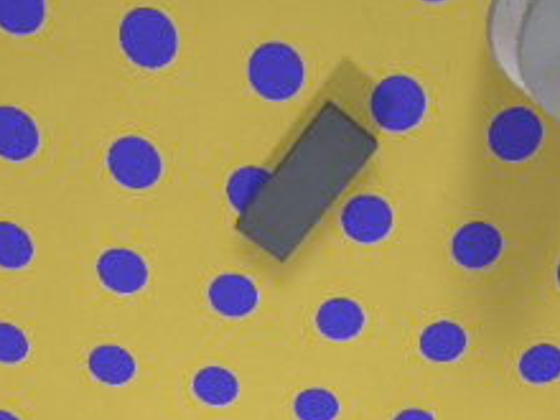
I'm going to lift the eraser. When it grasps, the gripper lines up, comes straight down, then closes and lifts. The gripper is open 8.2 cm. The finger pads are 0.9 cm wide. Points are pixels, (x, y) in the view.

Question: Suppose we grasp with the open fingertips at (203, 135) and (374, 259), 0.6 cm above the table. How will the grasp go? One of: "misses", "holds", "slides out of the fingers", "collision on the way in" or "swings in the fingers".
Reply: holds
